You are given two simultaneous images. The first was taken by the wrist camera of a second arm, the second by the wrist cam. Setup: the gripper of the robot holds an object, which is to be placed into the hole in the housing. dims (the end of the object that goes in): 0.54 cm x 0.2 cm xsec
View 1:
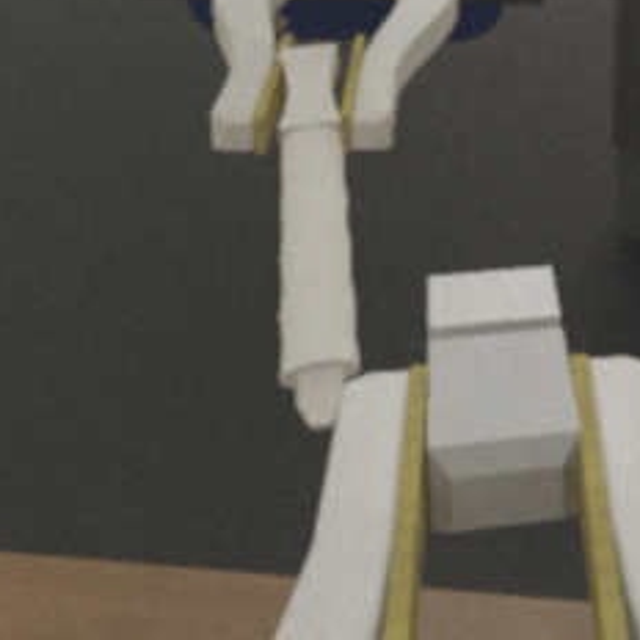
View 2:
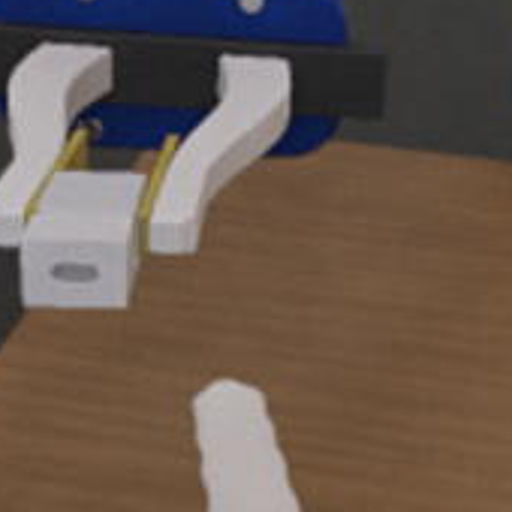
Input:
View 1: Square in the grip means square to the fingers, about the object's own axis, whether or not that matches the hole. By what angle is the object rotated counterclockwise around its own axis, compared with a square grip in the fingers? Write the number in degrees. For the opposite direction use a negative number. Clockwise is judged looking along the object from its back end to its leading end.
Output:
-2
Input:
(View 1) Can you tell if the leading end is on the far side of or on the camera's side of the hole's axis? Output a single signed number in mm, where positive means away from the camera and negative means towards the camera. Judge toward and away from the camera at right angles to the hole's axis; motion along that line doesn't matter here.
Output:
+17.2
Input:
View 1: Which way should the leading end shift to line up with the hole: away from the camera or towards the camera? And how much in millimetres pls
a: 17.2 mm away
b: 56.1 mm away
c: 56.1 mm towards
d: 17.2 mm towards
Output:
d
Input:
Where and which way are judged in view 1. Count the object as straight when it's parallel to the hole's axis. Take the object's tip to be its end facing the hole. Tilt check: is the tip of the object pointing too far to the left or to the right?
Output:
right
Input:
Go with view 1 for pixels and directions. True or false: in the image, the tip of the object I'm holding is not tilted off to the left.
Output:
True
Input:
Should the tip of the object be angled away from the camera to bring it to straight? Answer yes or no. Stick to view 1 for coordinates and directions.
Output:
no
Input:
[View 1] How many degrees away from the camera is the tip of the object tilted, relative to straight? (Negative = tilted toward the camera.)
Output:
12°
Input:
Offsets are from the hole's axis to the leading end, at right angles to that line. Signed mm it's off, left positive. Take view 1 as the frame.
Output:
18.1 mm
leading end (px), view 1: [322, 426]
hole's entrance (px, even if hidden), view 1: [491, 308]
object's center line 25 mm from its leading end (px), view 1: [316, 255]
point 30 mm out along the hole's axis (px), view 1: [479, 162]
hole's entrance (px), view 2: [74, 274]
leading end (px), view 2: [223, 383]
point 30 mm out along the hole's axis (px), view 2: [21, 417]
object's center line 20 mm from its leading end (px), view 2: [239, 448]
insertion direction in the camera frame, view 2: [-0.12, -0.37, 0.92]
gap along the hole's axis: 1.5 mm
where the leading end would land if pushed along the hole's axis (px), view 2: [224, 377]
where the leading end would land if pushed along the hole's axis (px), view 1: [320, 436]
